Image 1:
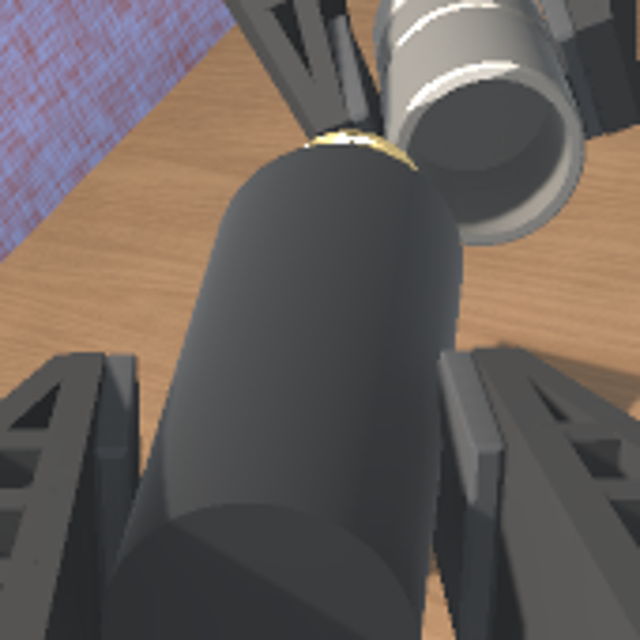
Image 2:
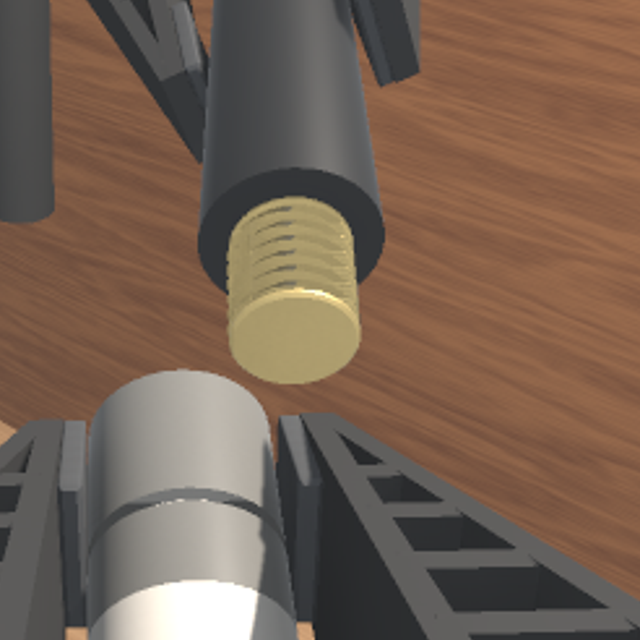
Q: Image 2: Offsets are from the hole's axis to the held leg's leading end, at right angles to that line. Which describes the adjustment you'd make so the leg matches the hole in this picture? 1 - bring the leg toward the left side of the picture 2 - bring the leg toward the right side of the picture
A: 1

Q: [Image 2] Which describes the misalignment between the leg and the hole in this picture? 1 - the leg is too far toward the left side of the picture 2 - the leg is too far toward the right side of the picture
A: 2

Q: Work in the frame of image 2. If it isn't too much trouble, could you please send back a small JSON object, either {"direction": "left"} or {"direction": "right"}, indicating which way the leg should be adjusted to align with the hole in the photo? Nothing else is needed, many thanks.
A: {"direction": "left"}

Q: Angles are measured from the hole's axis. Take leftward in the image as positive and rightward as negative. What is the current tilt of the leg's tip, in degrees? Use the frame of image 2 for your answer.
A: 5°

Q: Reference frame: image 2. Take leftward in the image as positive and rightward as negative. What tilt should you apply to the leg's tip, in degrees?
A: -5°

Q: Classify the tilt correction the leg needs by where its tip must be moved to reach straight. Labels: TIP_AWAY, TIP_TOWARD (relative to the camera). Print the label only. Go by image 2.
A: TIP_TOWARD

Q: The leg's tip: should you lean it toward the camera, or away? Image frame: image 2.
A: toward

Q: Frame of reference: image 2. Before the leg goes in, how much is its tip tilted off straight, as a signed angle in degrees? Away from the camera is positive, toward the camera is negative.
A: +6°

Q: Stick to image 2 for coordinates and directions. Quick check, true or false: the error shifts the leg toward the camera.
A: True
